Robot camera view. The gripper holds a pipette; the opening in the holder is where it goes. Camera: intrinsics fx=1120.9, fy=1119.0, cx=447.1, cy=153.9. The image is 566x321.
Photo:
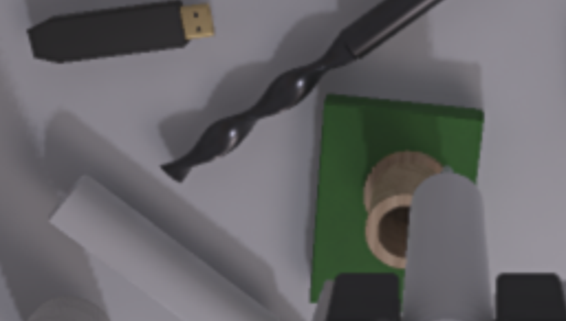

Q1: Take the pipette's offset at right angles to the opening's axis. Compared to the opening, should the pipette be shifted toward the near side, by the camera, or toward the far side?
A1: Toward the far side, 16.0 mm.
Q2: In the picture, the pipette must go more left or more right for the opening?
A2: More left
